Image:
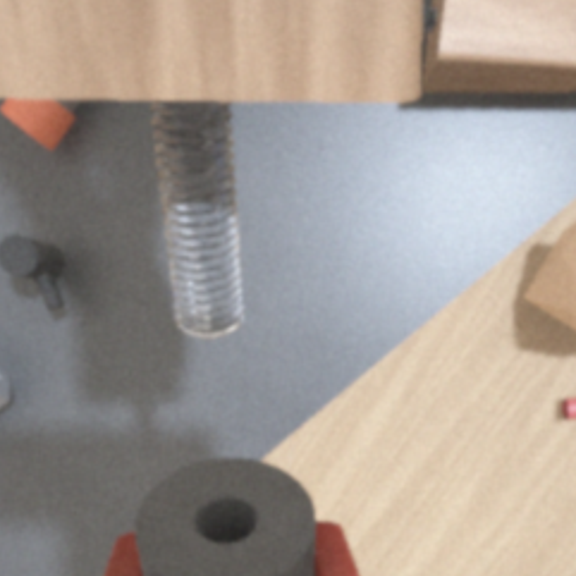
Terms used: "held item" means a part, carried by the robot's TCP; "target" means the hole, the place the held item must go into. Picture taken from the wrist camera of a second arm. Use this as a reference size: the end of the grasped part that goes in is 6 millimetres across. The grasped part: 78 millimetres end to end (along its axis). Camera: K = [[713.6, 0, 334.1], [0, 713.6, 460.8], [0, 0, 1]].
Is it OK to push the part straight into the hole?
Yes. It's lined up and straight, so slide it straight in.
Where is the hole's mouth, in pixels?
(226, 518)
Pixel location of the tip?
(209, 321)
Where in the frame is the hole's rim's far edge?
(224, 496)
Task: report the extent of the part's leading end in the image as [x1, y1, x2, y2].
[177, 304, 242, 338]
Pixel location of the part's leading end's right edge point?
(242, 319)
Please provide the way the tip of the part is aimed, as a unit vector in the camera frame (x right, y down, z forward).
[-0.05, 0.73, 0.68]
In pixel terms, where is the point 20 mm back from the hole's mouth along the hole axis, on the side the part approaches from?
(214, 377)
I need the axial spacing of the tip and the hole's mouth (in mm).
26.3 mm
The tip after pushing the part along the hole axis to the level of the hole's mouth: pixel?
(226, 518)
